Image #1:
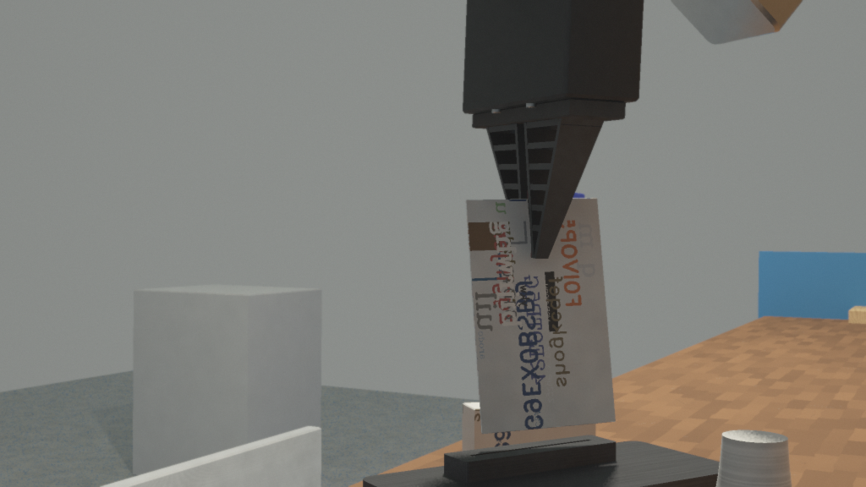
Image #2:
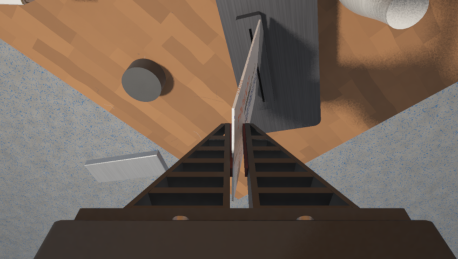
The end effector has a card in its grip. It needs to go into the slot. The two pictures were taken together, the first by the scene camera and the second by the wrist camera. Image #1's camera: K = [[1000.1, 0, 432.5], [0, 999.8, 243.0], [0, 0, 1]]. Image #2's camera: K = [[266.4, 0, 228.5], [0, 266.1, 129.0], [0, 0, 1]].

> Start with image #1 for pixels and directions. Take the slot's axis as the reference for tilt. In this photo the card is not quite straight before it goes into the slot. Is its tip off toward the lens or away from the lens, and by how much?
Toward the lens, 6°
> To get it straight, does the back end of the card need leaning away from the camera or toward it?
Toward the camera
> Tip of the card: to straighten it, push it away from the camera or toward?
Away
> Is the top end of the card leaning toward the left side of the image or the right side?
Left side
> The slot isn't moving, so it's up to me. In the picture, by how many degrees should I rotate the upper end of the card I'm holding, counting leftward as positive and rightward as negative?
-5°
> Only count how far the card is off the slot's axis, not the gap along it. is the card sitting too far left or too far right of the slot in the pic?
too far right
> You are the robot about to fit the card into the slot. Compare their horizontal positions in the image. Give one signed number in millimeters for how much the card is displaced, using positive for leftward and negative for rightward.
-6.3 mm
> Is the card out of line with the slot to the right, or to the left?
right
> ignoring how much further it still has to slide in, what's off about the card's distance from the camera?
it's too far
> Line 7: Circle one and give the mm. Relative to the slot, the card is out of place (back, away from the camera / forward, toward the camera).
Back, away from the camera, 4.1 mm
